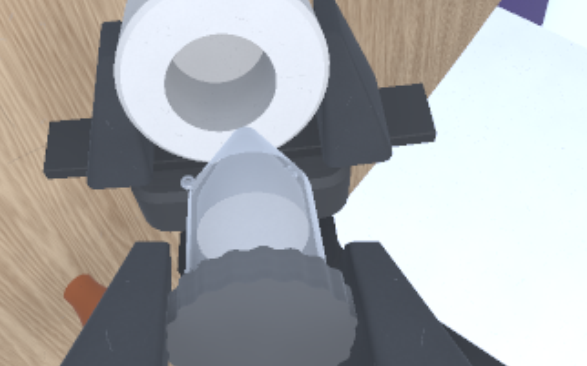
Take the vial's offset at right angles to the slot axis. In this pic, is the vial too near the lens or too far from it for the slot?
Too far
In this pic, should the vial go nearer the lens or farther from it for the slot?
Nearer
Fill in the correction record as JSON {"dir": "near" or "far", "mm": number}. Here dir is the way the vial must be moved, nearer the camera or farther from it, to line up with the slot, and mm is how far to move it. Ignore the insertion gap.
{"dir": "near", "mm": 4.5}
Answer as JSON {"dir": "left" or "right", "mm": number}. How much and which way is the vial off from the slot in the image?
{"dir": "right", "mm": 4.4}
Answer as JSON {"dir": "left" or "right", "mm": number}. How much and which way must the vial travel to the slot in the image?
{"dir": "left", "mm": 4.4}
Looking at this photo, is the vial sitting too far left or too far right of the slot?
It's sitting too far right.
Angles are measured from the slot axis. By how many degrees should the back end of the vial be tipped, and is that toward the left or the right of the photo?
2°, toward the right.
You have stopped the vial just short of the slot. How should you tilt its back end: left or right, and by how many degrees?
Right, 2°
